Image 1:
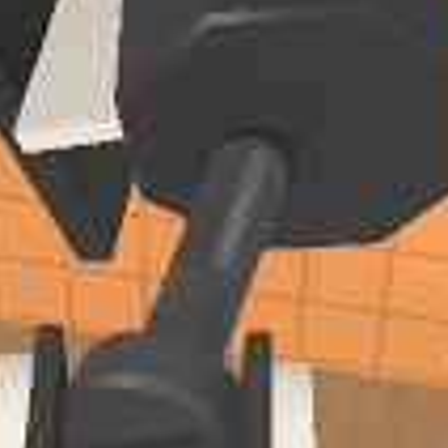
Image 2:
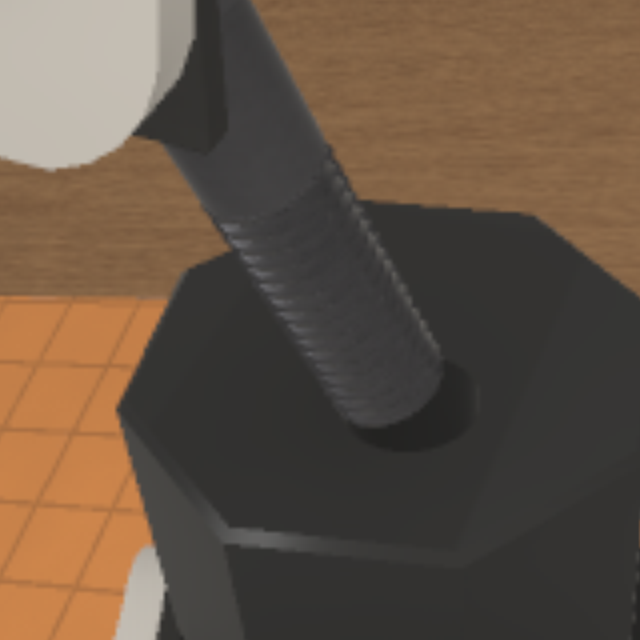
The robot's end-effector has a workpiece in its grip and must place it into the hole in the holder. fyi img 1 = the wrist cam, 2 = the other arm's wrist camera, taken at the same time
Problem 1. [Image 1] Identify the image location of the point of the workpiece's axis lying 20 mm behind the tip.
(202, 294)
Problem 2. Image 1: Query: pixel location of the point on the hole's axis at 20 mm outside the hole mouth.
(257, 320)
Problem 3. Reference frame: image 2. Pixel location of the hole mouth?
(410, 401)
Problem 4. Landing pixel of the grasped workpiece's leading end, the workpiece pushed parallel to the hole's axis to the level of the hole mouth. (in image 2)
(391, 405)
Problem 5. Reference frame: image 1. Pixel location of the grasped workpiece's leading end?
(251, 167)
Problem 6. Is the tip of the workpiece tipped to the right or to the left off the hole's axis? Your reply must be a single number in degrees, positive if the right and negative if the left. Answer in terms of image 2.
17
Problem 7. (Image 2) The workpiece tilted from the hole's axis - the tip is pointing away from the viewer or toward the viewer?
Away
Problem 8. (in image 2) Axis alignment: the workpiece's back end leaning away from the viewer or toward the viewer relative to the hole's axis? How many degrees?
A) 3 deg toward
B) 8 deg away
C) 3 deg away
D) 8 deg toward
D
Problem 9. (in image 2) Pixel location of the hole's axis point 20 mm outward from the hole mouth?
(391, 149)
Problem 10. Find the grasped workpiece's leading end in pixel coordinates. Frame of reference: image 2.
(389, 380)
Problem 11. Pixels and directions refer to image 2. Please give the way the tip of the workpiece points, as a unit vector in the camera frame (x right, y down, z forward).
[0.29, 0.55, 0.79]
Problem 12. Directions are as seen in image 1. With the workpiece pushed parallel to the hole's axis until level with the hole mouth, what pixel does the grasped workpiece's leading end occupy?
(251, 151)
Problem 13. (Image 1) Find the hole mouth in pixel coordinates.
(257, 158)
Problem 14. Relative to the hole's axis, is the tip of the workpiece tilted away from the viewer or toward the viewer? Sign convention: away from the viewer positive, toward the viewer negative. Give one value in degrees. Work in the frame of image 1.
14
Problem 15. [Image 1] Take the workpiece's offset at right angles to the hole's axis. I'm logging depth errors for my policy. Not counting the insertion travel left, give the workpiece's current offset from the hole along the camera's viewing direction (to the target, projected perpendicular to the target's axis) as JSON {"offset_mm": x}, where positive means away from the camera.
{"offset_mm": -1.2}
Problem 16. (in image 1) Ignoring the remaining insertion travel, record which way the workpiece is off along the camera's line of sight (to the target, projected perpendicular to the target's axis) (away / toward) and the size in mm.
Toward, 1.2 mm
